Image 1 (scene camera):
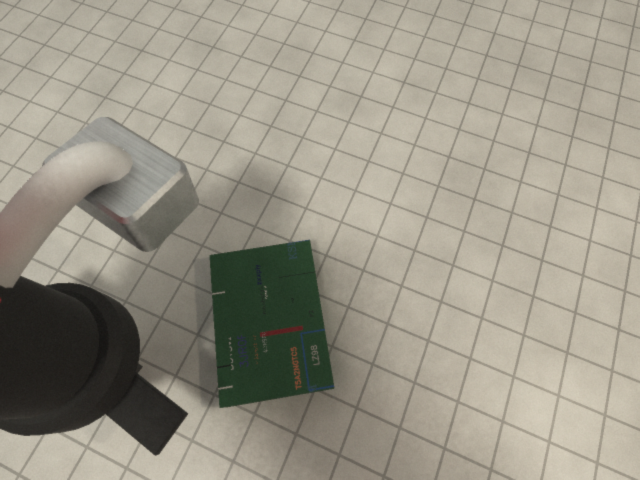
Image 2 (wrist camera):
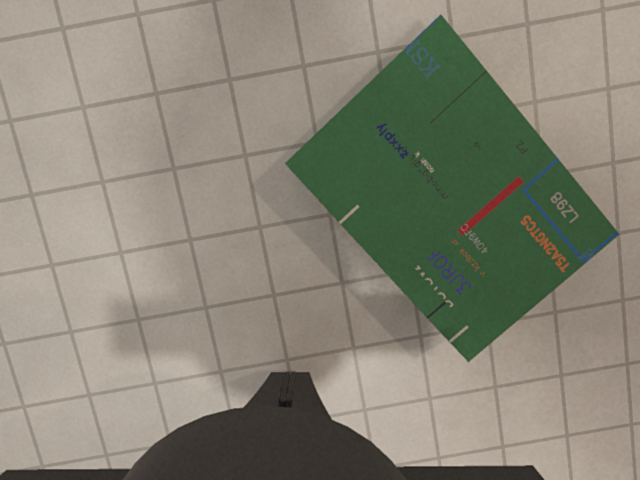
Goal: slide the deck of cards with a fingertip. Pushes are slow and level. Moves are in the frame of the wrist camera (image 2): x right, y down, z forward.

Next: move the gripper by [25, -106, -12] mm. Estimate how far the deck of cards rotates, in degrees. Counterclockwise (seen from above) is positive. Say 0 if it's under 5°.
-38

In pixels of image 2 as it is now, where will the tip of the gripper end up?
[359, 94]

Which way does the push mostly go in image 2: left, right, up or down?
up

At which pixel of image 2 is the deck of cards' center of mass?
[444, 199]

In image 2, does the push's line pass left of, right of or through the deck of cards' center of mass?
Left of it

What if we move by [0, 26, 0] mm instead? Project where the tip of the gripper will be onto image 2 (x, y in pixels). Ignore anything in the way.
[290, 450]
